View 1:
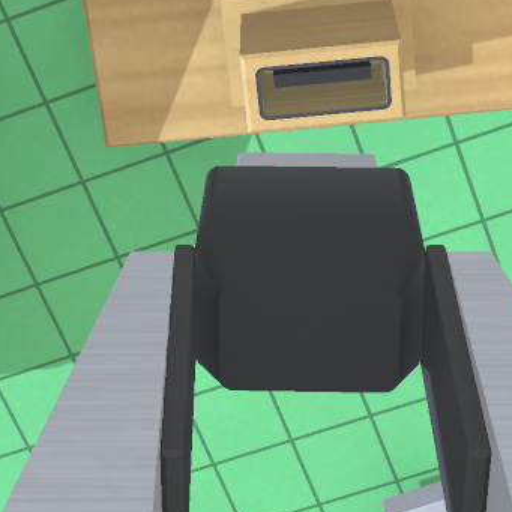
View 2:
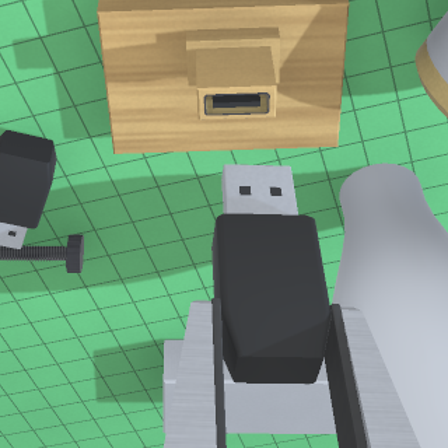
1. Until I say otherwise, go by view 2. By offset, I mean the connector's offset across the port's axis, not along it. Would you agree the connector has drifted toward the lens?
Yes
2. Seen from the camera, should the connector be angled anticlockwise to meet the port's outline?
Yes
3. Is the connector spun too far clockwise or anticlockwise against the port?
clockwise
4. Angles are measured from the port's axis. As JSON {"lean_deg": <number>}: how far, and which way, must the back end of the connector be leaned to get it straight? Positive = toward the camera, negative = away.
{"lean_deg": 6}
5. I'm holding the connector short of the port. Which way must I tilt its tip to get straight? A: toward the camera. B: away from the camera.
B
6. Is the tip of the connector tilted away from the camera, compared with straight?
No
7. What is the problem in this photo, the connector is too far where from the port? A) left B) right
B
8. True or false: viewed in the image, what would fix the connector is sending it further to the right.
False
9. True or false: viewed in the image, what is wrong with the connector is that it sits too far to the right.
True
